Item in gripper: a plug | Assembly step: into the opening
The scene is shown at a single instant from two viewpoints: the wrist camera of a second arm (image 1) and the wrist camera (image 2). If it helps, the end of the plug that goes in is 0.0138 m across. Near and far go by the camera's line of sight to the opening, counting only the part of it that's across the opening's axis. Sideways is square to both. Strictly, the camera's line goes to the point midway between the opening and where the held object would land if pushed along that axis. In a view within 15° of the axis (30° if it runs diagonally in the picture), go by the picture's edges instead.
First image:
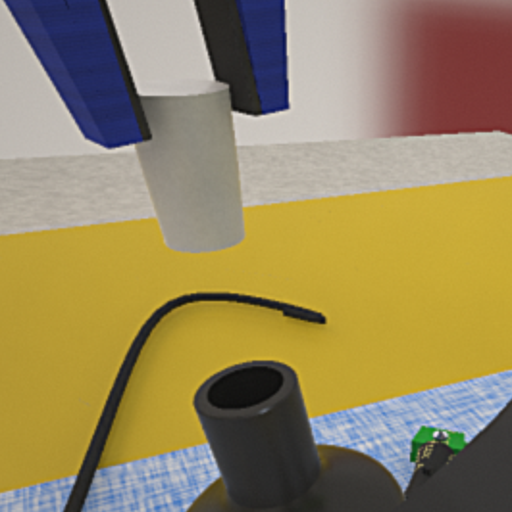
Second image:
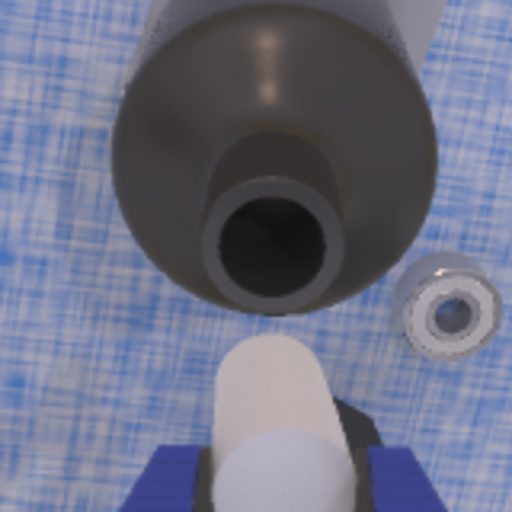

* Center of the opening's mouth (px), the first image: (245, 386)
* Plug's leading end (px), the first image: (205, 238)
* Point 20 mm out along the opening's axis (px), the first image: (215, 295)
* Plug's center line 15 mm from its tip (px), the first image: (185, 141)
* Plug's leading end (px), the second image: (269, 381)
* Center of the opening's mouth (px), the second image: (272, 247)
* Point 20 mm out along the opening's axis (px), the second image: (270, 304)
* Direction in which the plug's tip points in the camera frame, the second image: [-0.06, -0.32, 0.94]
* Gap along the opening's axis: 0.0318 m
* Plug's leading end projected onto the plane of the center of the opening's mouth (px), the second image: (271, 279)
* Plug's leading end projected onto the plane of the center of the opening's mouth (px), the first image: (256, 396)
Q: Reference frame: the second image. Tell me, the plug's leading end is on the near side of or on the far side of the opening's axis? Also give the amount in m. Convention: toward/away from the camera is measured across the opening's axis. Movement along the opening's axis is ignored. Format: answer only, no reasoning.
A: 0.0047 m to the far side
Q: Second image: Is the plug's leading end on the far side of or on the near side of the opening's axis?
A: Far side
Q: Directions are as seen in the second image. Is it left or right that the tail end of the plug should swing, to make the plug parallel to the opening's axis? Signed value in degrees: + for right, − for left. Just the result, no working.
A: -5
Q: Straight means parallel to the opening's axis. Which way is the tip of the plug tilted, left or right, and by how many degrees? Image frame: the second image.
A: Left, 5 degrees
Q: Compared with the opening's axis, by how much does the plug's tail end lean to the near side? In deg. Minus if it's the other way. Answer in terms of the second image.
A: -3
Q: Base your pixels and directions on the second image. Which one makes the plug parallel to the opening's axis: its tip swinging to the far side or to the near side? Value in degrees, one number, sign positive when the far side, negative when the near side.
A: 3
